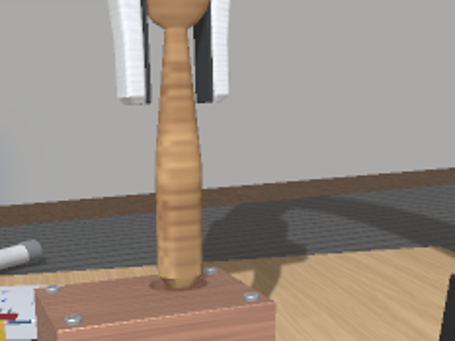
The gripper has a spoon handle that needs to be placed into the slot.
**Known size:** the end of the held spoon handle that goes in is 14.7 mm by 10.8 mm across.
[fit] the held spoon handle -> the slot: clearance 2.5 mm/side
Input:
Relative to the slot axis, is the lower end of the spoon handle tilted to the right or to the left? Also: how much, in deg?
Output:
0 deg

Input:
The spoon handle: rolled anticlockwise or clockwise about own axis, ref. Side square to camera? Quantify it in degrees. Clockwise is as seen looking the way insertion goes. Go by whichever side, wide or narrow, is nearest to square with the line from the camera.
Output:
20 deg anticlockwise

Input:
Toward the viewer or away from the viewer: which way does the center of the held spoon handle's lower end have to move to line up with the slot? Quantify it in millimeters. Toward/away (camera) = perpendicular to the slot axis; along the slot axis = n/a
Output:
Can't tell exactly from this view: probably between 4.0 mm toward and 6.0 mm away. I'd look again from closer, or from another side.
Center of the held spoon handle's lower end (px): (180,285)
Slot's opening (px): (178,283)
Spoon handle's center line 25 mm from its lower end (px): (179,209)
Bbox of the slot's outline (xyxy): [149, 276, 207, 291]
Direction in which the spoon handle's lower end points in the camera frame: [0.02, 0.96, 0.27]
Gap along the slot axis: 0.2 mm
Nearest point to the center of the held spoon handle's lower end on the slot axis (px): (178,283)
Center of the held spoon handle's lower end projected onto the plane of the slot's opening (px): (180,285)
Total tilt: 0 deg
